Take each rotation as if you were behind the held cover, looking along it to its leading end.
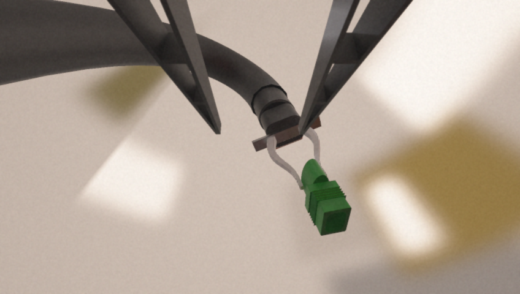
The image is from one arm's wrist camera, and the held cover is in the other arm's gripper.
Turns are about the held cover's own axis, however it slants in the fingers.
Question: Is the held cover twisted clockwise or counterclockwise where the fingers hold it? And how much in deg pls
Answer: 16° counterclockwise
